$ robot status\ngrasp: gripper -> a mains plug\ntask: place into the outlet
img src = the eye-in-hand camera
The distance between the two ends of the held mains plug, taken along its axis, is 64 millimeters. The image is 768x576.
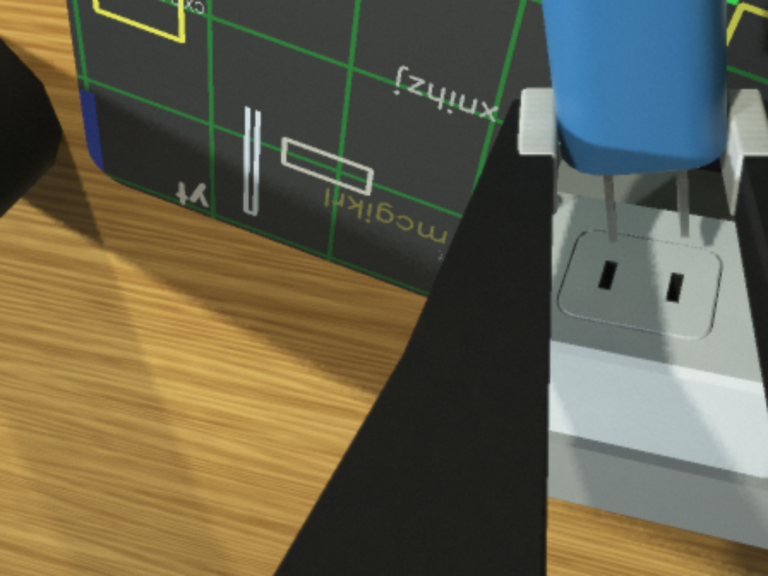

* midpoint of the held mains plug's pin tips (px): [648, 229]
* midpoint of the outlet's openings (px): [641, 281]
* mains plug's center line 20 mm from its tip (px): [642, 139]
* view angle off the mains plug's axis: 49 degrees
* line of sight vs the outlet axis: 42 degrees
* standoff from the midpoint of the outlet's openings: 12 mm
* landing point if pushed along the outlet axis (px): [645, 275]
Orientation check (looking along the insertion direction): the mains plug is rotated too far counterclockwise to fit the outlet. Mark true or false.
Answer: True
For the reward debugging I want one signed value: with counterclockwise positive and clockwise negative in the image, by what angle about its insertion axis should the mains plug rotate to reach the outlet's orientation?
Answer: -14°
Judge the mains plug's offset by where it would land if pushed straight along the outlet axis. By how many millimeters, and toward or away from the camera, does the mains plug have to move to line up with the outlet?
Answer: 2 mm toward the camera.
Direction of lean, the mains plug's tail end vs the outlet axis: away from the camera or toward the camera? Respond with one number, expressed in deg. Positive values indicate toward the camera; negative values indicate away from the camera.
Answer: -4
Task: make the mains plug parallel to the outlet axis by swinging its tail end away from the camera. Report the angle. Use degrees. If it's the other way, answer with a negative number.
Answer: -4
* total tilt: 7 degrees
